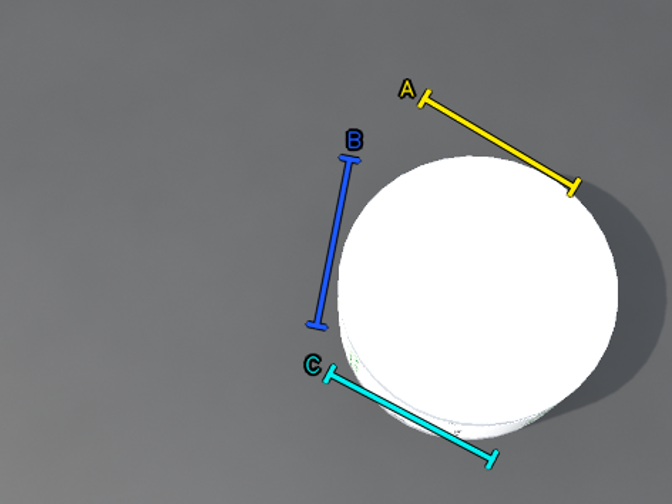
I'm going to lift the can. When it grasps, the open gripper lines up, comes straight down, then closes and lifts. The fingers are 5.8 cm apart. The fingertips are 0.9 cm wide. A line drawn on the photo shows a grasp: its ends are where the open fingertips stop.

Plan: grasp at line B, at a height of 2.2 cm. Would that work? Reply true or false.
false
